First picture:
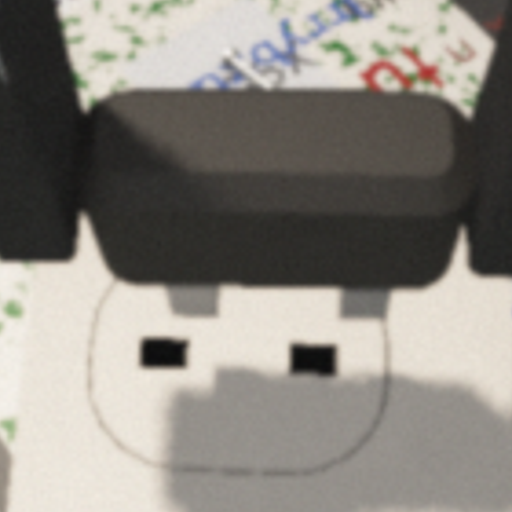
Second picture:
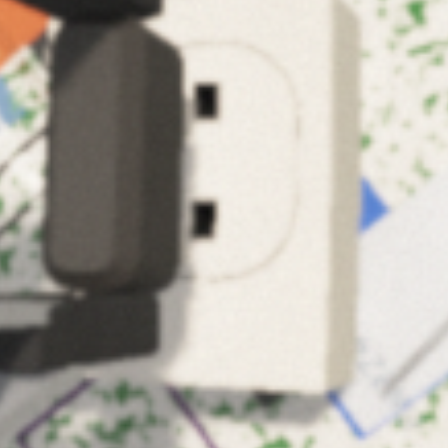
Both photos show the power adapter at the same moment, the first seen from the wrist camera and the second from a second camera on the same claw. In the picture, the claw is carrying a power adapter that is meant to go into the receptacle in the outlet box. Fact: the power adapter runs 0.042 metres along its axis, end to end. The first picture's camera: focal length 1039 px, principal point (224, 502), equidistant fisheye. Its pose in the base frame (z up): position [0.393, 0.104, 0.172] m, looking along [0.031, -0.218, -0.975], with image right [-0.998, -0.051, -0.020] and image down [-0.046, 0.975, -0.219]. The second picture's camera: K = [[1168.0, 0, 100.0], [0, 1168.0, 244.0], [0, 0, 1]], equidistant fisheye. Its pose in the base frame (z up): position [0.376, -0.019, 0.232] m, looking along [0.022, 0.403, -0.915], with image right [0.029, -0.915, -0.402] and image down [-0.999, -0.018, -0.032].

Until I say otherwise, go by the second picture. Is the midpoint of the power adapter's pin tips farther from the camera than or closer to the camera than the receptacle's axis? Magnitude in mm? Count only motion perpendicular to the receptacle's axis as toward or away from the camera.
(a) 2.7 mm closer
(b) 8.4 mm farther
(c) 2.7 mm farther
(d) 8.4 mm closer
a
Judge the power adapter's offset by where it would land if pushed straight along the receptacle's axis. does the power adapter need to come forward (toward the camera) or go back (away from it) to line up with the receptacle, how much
back, 2.7 mm
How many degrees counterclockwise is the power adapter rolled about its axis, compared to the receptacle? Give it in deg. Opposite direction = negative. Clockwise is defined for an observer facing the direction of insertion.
1
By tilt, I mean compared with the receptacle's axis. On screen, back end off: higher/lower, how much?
Higher, 3°
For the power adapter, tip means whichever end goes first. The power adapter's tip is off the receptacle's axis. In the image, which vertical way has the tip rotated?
Down
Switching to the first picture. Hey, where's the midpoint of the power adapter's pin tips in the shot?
(279, 306)
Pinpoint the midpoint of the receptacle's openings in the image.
(238, 355)
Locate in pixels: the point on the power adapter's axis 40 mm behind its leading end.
(273, 140)
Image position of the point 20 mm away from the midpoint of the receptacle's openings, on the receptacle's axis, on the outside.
(237, 300)
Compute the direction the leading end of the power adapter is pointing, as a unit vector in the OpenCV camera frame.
[0.06, 0.23, 0.97]
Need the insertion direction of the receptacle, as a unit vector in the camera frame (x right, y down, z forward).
[0.02, 0.22, 0.98]
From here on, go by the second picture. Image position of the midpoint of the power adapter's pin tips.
(182, 182)
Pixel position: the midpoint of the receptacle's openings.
(205, 160)
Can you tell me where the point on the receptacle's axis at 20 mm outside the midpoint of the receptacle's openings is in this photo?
(167, 148)
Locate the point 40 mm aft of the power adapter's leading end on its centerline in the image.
(89, 147)
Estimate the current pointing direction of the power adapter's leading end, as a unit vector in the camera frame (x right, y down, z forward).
[0.39, 0.07, 0.92]
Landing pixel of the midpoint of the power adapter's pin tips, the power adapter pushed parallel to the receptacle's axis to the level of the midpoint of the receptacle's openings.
(211, 189)
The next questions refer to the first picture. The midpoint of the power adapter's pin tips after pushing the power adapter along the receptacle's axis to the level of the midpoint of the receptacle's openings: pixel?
(276, 348)
